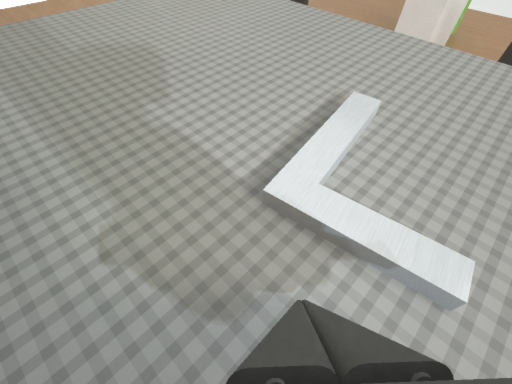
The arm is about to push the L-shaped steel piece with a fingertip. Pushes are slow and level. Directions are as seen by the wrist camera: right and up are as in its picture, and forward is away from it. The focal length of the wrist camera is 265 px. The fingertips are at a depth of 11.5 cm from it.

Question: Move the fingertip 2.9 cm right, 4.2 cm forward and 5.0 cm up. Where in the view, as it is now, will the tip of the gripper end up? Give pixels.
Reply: (338, 189)

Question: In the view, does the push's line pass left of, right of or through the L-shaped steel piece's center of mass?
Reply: Through it

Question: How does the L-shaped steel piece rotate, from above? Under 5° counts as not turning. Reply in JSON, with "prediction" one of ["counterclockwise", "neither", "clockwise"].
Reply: {"prediction": "neither"}
